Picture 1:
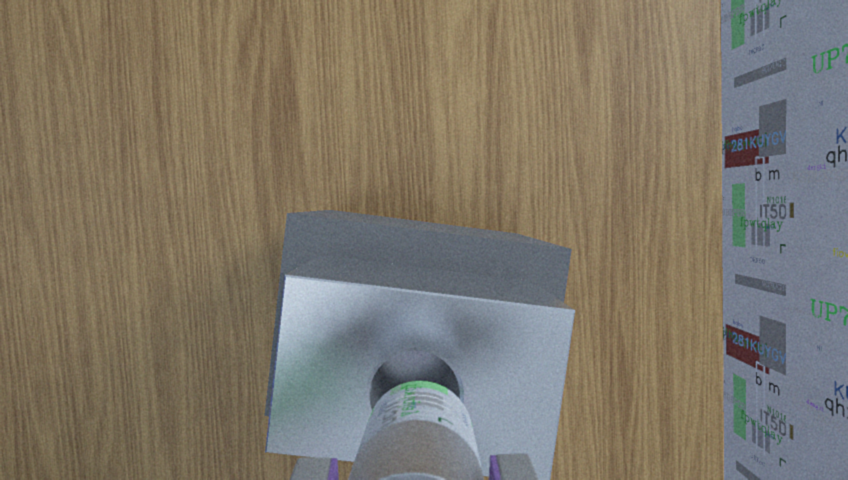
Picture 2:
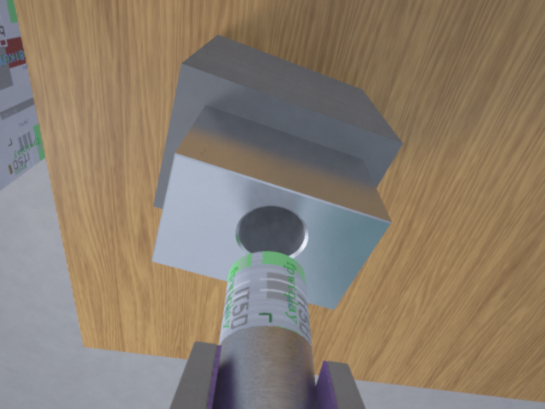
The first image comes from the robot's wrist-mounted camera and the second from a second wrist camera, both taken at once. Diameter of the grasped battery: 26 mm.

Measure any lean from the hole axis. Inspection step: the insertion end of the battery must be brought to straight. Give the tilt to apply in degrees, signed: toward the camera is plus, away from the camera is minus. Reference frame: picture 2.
-4°
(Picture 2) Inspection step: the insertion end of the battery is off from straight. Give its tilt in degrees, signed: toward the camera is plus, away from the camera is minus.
4°
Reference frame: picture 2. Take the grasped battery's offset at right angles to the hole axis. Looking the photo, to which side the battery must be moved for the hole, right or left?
Right
